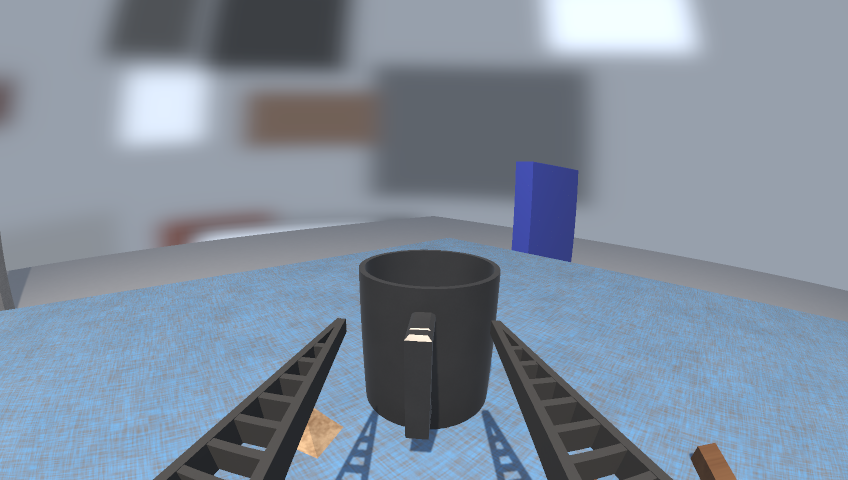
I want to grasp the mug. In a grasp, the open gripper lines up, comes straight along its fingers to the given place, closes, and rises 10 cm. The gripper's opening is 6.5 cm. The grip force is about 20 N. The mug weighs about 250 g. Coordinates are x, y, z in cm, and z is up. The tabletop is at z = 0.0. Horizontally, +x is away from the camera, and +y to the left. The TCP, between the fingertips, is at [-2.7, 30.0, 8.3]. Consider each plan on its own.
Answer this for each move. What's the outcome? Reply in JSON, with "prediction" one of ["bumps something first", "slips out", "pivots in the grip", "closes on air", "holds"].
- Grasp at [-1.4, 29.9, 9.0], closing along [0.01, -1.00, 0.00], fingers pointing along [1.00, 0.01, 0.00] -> {"prediction": "closes on air"}
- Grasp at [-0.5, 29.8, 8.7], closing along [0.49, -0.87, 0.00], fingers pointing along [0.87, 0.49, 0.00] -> {"prediction": "bumps something first"}
